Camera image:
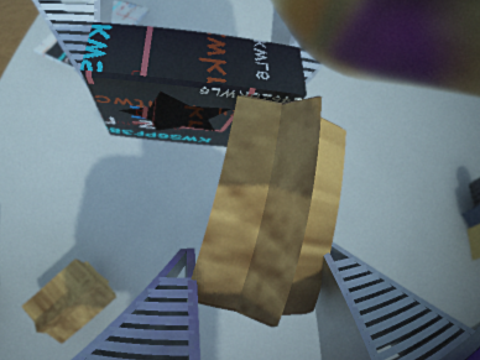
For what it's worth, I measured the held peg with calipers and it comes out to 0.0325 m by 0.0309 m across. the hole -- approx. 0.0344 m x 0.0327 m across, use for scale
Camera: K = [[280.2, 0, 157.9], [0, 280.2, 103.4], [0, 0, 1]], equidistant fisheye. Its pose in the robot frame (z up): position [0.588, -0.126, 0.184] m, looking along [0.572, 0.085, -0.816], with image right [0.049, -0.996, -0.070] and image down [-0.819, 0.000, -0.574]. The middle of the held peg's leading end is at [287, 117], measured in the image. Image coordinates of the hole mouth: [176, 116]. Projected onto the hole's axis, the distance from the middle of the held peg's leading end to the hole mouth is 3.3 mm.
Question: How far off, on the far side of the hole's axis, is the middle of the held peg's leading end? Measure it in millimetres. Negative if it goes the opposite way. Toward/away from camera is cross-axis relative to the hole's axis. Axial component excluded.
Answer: -8
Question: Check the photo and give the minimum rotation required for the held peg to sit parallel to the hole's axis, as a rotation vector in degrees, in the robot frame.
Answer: [-2, 0, 11]
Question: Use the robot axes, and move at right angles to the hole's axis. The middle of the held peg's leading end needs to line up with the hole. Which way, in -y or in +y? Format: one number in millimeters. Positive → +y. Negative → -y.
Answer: 30
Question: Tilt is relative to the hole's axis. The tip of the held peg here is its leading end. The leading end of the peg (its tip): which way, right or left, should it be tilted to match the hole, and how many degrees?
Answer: Left, 11°
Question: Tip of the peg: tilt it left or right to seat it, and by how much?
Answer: Left by 11°
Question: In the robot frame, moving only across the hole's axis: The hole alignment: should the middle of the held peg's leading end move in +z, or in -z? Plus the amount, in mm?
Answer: -z, 12 mm
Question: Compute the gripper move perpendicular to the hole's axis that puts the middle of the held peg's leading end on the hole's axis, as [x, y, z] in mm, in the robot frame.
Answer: [4.8, 30.4, -12.4]
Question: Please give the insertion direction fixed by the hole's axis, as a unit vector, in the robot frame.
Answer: [0.98, -0.07, 0.21]
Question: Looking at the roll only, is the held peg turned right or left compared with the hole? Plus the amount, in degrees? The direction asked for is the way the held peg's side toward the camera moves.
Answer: right, 19 degrees
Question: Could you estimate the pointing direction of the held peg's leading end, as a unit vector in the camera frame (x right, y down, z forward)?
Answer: [0.28, -0.89, 0.36]
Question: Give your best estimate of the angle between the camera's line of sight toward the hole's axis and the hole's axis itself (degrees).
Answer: 70 degrees
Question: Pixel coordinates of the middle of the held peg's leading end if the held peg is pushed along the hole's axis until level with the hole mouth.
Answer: [287, 106]
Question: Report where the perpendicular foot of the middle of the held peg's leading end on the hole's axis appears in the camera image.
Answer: [175, 126]
